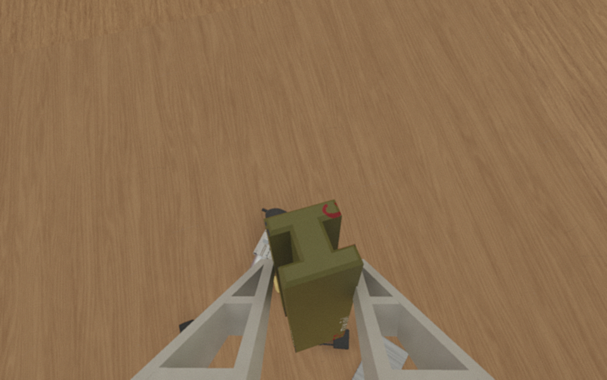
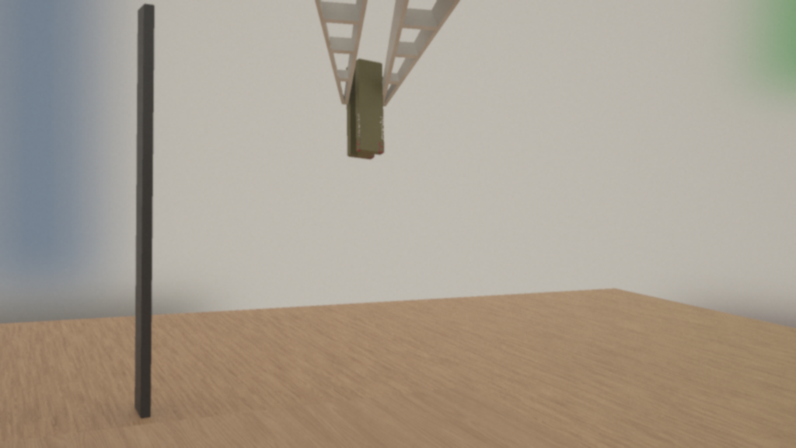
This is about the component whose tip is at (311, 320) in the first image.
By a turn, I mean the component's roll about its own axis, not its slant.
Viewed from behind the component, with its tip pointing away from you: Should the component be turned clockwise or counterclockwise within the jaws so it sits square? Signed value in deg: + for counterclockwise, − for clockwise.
-18

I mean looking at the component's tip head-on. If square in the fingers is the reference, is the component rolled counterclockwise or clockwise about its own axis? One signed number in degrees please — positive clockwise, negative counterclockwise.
18

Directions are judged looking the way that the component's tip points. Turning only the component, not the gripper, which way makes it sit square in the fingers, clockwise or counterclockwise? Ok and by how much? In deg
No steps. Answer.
clockwise, 18°

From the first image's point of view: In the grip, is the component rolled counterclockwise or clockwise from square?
counterclockwise
